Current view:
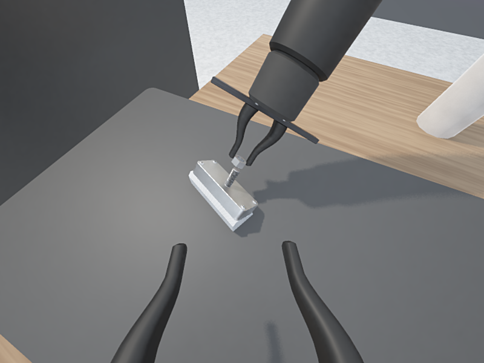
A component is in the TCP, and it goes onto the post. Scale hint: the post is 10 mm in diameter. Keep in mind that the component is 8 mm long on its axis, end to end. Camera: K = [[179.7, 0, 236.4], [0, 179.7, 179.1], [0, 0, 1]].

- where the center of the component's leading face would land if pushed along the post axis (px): x=235, y=167
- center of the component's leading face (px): x=237, y=164
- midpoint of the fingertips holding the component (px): x=239, y=160
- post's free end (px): x=236, y=169
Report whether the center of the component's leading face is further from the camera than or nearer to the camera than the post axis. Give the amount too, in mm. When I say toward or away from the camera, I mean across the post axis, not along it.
Hard to tell from this view: probably between 3 mm nearer and 9 mm further. A closer look or another angle would help.
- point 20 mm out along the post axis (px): x=244, y=156
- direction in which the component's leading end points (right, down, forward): [-0.56, 0.70, 0.44]
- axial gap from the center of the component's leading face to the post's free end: 5 mm
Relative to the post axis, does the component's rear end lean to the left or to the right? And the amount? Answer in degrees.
right, 6°
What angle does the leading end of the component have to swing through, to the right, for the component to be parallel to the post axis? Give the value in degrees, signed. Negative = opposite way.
6
